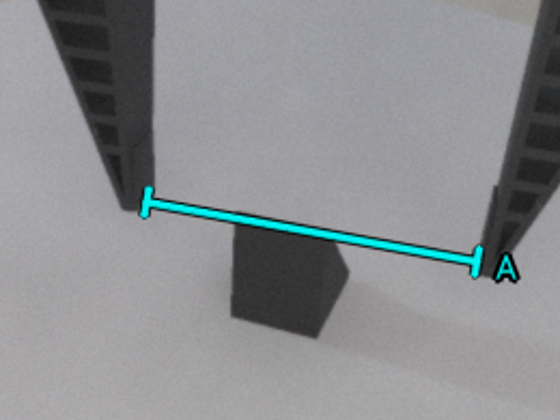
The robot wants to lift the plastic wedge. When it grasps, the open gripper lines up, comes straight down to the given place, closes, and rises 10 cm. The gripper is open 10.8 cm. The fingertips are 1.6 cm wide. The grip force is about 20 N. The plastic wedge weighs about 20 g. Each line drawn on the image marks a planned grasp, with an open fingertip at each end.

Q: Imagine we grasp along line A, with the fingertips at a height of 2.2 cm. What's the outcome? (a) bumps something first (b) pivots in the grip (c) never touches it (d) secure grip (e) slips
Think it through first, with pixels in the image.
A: Open fingertips: (146, 202) and (476, 261)
Way in: clear.
The fingers overlap it by 0.2 cm from their tips.
They meet a corner or a slope.
That's too steep for friction to hold.
Answer: e
